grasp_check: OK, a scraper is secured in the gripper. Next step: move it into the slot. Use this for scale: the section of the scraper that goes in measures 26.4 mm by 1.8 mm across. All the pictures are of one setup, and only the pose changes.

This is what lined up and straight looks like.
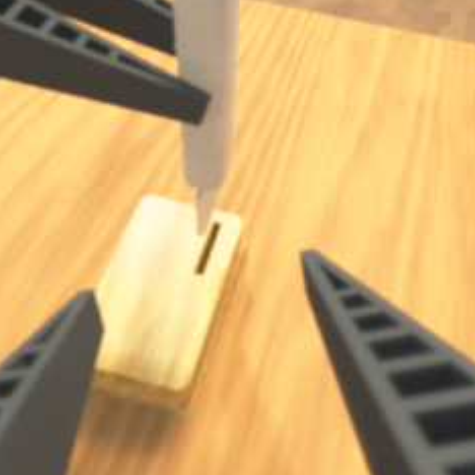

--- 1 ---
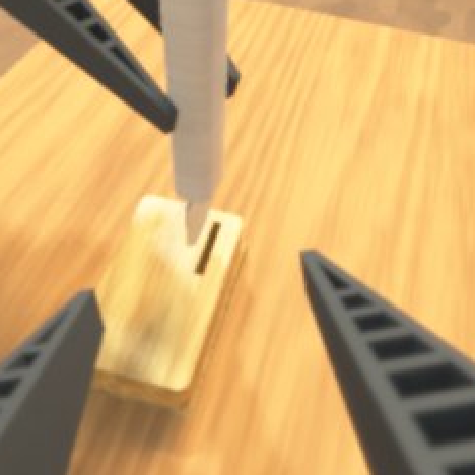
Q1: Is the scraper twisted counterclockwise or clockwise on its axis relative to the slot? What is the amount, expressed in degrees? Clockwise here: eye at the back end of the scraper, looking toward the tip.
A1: 3 degrees clockwise
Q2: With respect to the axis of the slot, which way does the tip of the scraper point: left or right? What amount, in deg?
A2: 0 degrees
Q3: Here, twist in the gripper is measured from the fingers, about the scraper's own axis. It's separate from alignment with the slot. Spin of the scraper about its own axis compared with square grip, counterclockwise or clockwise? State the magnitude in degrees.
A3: 29 degrees counterclockwise
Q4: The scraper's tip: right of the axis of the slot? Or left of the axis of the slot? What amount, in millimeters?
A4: 3 mm left

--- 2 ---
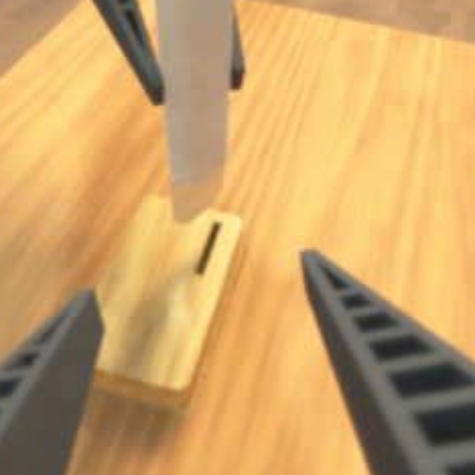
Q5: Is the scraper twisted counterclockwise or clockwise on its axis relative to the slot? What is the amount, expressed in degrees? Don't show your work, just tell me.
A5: 29 degrees clockwise
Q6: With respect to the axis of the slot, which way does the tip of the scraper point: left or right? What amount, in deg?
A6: 0 degrees
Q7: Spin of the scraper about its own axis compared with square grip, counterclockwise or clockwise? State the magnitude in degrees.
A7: 27 degrees counterclockwise
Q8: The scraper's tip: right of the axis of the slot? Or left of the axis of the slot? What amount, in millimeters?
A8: 4 mm left

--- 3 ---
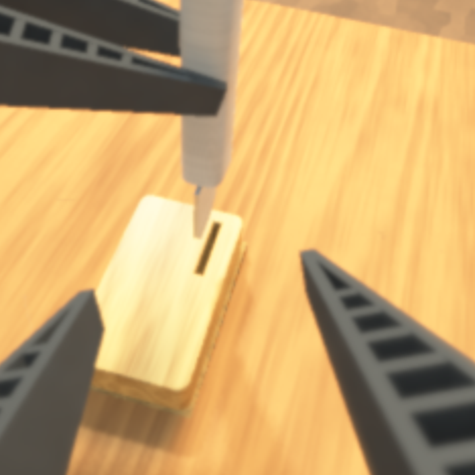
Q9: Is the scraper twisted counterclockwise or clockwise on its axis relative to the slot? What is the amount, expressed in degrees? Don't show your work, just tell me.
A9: 1 degree counterclockwise
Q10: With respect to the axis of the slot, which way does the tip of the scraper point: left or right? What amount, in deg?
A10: 2 degrees left
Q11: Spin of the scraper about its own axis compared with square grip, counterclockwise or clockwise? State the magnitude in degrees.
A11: 17 degrees clockwise
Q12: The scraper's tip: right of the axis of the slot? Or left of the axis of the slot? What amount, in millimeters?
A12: 2 mm left

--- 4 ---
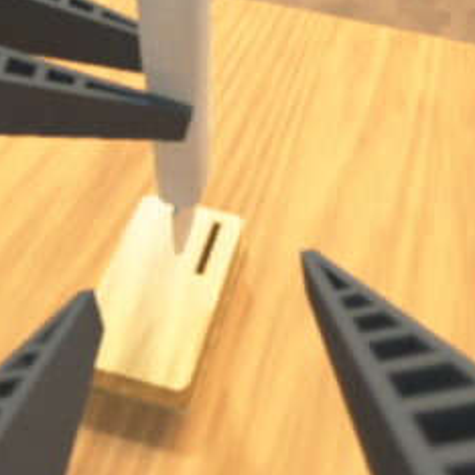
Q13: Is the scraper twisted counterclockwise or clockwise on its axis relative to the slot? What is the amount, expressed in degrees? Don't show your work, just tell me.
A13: 2 degrees counterclockwise
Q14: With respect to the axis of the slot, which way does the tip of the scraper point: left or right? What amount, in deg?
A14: 0 degrees
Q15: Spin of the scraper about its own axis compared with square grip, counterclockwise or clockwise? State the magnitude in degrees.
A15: 13 degrees clockwise
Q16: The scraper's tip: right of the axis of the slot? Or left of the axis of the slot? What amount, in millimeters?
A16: 8 mm left

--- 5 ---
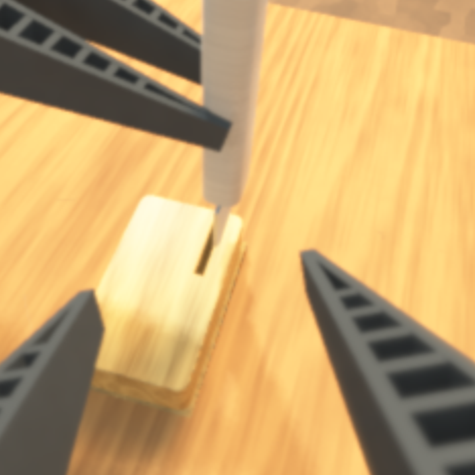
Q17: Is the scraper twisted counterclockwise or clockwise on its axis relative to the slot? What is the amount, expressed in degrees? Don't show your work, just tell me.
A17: 0 degrees
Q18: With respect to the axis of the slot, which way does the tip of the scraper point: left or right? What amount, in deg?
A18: 1 degree left
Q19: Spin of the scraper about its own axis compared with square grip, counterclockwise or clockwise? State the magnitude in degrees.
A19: 3 degrees counterclockwise
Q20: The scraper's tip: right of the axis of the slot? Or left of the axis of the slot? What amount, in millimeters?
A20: 6 mm right

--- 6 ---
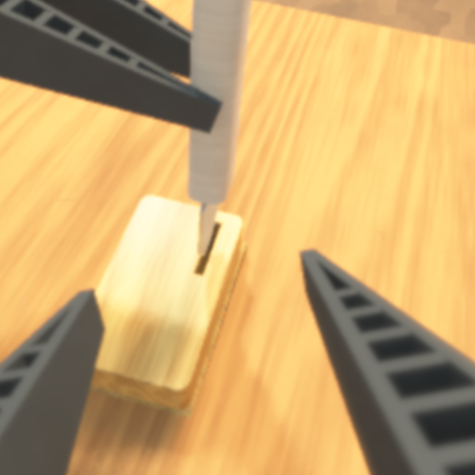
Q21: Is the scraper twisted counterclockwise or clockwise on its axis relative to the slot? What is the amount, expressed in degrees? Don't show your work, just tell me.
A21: 2 degrees counterclockwise
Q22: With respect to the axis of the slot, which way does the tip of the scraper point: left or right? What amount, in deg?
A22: 3 degrees left
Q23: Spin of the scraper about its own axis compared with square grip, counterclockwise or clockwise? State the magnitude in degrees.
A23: 0 degrees
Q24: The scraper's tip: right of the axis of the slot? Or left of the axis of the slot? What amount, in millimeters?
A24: 1 mm left

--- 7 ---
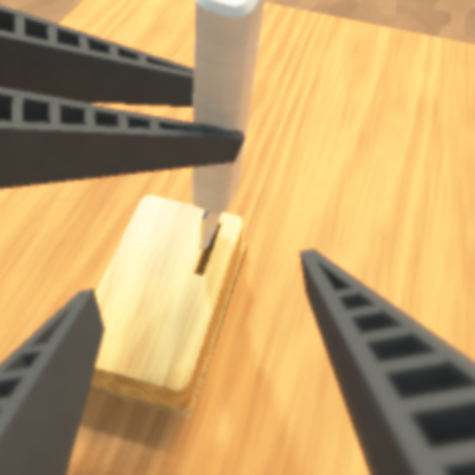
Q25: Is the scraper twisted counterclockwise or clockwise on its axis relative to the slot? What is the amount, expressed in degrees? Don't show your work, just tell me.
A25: 5 degrees clockwise
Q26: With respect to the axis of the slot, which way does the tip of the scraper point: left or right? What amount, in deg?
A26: 2 degrees left
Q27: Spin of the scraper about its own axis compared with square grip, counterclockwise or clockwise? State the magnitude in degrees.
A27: 32 degrees clockwise
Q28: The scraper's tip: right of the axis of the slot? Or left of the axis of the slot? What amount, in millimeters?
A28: 2 mm right
